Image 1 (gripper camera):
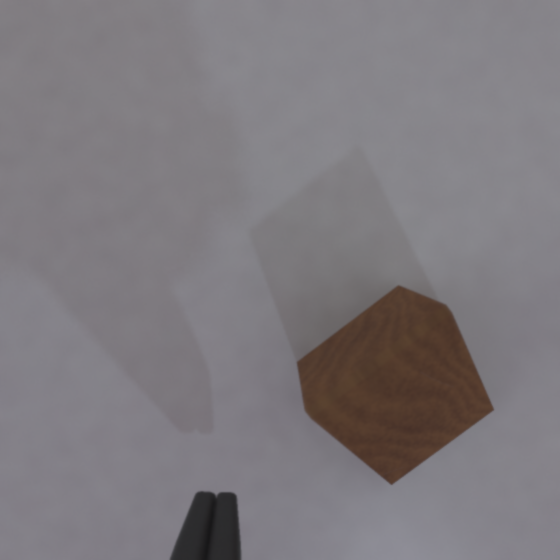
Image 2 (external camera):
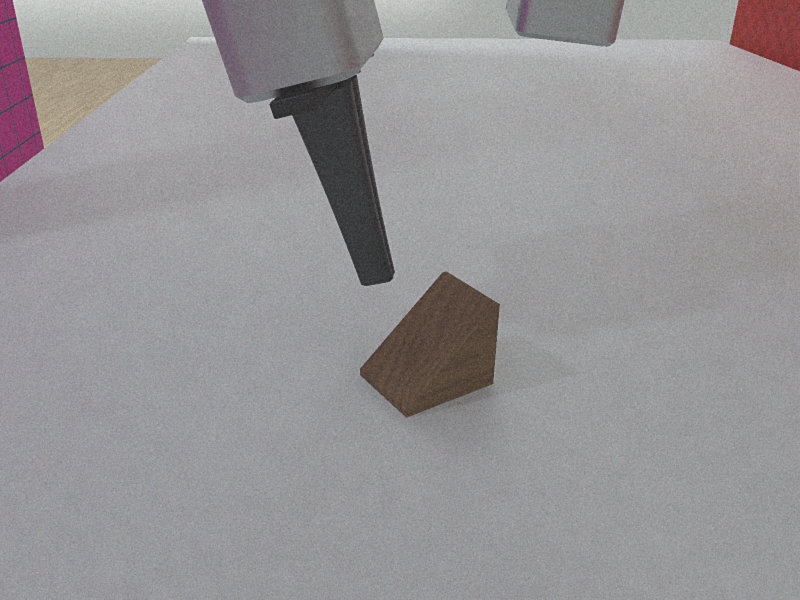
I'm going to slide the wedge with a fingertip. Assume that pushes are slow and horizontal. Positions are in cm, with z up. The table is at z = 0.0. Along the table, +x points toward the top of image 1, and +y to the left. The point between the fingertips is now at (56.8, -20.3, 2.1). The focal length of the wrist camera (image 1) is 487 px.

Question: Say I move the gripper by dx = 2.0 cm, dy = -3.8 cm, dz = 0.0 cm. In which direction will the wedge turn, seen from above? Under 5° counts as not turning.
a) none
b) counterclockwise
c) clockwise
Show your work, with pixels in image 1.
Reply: The push goes from (216, 512) to (383, 429).
In image 1, it goes mostly right.
The center of mass is at (391, 381). Projected to the push's height, it's at (400, 392).
The push's line passes below the center of mass.
Pushing right, below the center of mass, turns it counterclockwise.
Answer: b
